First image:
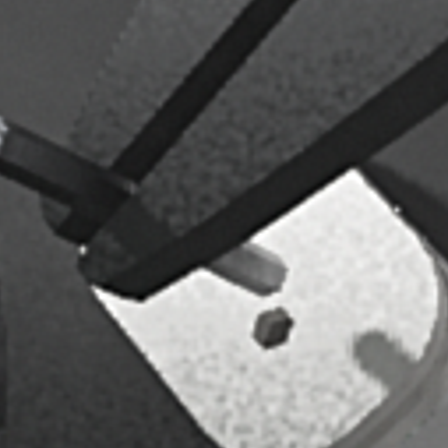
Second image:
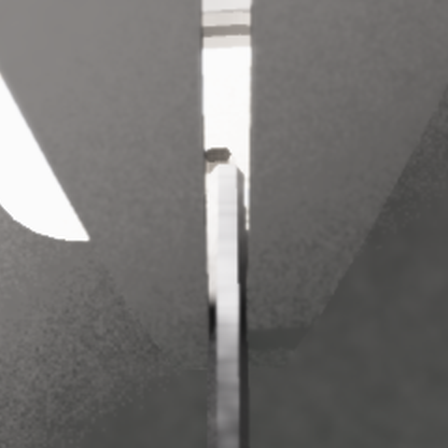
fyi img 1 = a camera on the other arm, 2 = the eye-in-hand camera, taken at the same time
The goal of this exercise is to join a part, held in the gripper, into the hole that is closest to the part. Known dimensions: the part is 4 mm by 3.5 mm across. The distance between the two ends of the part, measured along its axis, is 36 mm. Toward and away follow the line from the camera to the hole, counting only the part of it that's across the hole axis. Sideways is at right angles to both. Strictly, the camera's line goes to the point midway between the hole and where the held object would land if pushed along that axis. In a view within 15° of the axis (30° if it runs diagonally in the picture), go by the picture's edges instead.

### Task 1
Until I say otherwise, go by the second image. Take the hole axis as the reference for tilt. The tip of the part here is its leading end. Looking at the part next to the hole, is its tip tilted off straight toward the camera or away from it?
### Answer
Its tip is tilted off toward the camera.

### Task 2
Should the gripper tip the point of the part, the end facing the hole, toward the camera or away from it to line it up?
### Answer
Away from it

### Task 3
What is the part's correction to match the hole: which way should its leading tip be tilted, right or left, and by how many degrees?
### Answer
Left, 2.6 degrees

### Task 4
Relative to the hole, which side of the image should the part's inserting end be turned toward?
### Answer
Left

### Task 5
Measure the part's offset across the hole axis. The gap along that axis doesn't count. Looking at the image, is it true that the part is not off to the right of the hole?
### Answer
No

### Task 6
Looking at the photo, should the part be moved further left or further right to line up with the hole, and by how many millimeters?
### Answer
Further left, 0.9 mm

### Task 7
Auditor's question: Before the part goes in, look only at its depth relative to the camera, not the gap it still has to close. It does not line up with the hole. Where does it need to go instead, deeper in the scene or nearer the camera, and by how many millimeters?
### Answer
Deeper in the scene, 3.5 mm

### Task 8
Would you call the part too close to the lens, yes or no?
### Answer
Yes
